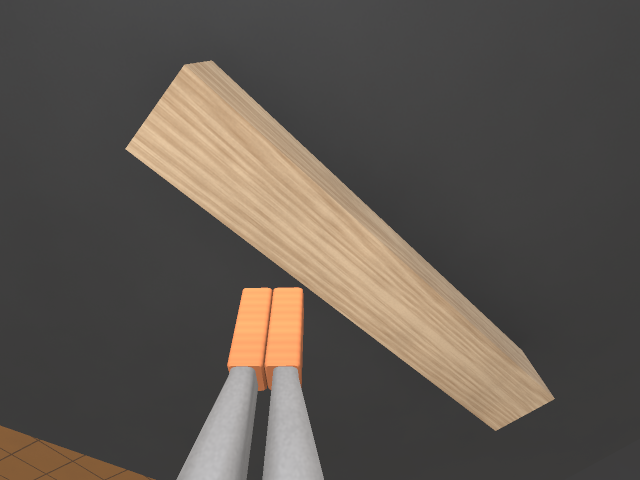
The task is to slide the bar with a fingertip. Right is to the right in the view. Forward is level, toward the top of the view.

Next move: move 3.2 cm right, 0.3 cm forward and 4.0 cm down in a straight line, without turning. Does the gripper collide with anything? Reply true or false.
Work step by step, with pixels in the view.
Path of the gripper's tip: (274, 301) to (371, 226)
Height above the table: 6.4 cm to 2.4 cm
After 4.2 cm, a finger hits the bar at (353, 247).
Answer: true
